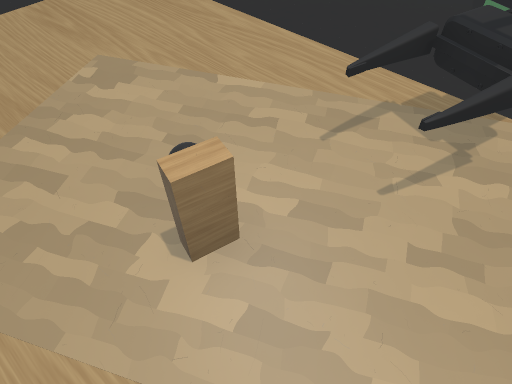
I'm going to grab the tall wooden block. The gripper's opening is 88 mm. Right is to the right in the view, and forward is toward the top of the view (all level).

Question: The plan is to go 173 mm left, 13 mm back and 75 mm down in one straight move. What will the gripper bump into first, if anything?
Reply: The table
